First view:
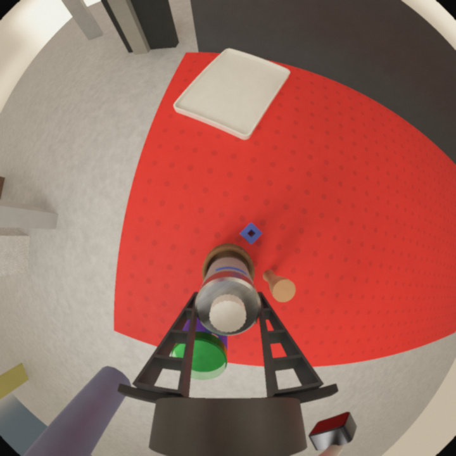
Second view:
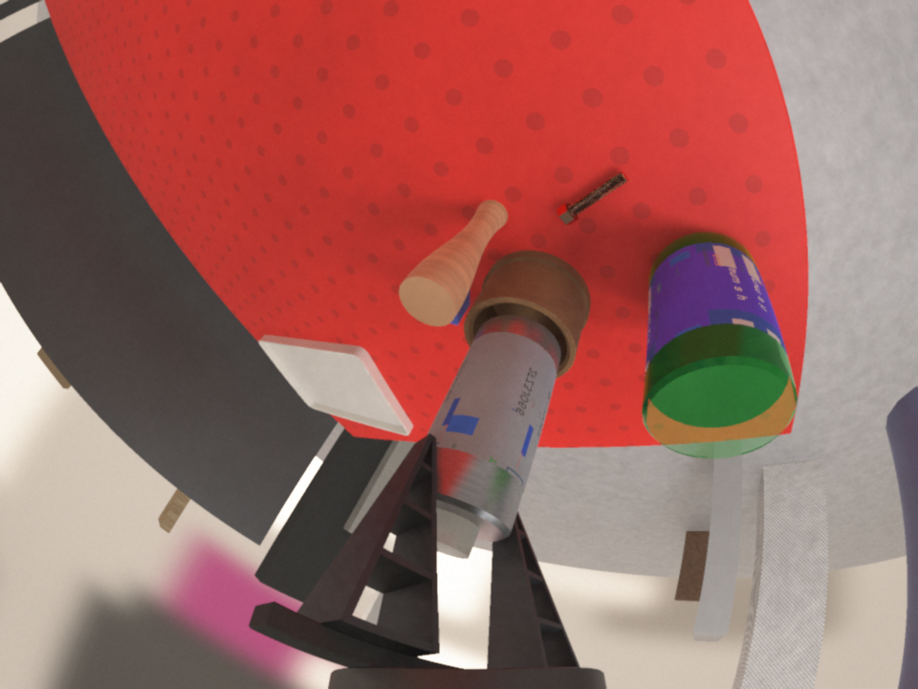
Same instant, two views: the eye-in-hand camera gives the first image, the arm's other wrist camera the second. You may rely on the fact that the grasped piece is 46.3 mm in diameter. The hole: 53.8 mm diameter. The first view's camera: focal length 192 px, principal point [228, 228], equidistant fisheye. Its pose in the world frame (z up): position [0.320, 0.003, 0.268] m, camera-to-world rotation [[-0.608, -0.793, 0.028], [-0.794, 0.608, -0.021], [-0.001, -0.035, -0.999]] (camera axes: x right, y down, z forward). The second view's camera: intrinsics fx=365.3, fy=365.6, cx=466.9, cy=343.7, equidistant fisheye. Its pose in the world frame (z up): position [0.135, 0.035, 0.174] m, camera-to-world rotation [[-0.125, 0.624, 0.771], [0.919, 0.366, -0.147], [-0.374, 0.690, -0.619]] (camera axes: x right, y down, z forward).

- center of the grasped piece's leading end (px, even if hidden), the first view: [228, 274]
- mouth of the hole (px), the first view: [228, 272]
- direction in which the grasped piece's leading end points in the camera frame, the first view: [0.00, -0.01, 1.00]
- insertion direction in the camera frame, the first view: [0.00, 0.03, 1.00]
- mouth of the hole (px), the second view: [517, 344]
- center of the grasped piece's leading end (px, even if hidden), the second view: [518, 346]
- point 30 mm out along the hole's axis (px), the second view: [500, 386]
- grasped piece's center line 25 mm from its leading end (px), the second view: [506, 381]
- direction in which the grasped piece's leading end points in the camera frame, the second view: [0.34, -0.68, 0.65]
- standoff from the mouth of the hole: 2.1 mm
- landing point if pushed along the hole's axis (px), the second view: [519, 343]
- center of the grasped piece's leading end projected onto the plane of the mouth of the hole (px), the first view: [228, 274]
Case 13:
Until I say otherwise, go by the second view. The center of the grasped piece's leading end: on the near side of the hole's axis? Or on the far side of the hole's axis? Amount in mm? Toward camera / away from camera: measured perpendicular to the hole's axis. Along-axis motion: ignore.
near side, 1.2 mm
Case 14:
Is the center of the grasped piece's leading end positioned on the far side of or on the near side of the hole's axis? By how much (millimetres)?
near side, 1.2 mm
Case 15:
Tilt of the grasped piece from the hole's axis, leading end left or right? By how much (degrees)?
left, 1.6°
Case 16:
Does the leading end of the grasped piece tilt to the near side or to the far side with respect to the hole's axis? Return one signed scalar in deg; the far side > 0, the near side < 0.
2.0
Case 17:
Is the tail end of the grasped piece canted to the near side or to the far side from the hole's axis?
near side
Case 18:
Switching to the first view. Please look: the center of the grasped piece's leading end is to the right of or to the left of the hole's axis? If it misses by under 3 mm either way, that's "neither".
neither
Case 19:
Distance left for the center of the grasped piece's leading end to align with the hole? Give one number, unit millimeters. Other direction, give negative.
0.0
